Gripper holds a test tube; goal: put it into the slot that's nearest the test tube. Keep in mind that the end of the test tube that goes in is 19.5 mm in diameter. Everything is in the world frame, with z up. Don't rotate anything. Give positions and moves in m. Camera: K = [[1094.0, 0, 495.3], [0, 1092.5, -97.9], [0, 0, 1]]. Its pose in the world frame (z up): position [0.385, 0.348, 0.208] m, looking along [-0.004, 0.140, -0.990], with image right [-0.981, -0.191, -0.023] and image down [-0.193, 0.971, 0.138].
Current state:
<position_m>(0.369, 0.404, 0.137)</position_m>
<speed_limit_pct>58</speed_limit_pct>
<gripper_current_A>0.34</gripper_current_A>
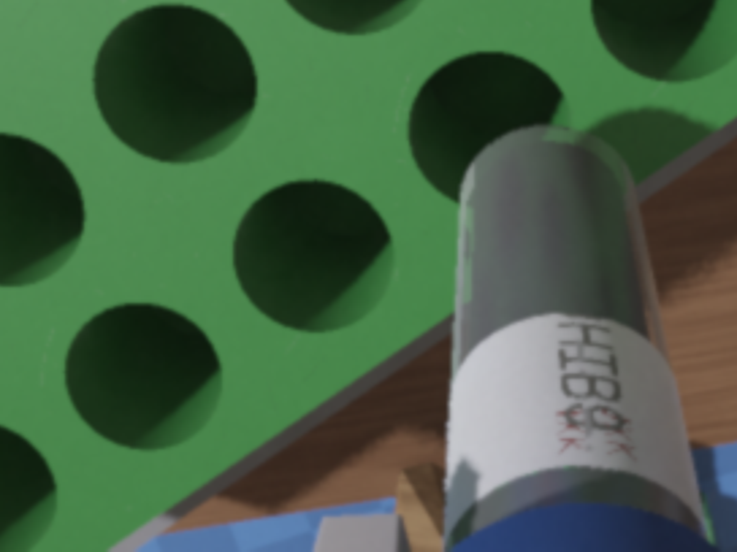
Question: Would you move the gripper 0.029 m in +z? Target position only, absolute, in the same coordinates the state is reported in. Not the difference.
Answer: (0.369, 0.404, 0.166)
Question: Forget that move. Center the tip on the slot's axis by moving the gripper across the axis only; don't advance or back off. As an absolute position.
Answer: (0.376, 0.402, 0.137)
